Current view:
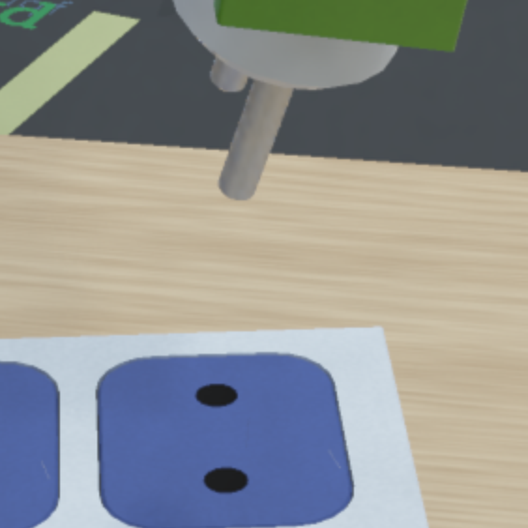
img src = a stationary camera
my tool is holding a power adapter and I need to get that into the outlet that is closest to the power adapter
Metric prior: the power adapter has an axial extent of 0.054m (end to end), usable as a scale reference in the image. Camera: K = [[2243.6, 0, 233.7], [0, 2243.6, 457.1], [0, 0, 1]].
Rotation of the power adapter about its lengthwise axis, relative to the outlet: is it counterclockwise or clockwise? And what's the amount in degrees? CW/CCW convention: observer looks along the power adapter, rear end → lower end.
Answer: Counterclockwise, 1.1°
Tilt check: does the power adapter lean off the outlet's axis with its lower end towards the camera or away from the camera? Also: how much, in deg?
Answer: Away, 13.0°
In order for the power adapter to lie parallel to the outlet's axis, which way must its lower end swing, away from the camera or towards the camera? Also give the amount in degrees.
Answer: Towards, 13.0°
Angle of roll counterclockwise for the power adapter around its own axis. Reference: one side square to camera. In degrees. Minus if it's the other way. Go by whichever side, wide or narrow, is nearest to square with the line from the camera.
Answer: 15.6
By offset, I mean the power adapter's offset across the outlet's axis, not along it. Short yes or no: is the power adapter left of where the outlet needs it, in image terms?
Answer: No
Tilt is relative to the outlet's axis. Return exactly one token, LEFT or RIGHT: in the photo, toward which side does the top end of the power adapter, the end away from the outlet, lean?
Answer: RIGHT
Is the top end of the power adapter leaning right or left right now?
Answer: Right
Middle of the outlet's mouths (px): (221,436)
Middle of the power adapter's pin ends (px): (230,135)
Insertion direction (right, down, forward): [0.00, 0.82, 0.58]
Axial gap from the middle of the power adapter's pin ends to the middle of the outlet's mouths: 42.2 mm
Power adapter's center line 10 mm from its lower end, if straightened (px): (231,56)
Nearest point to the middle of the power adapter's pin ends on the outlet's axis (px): (221,137)
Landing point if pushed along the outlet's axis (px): (229,434)
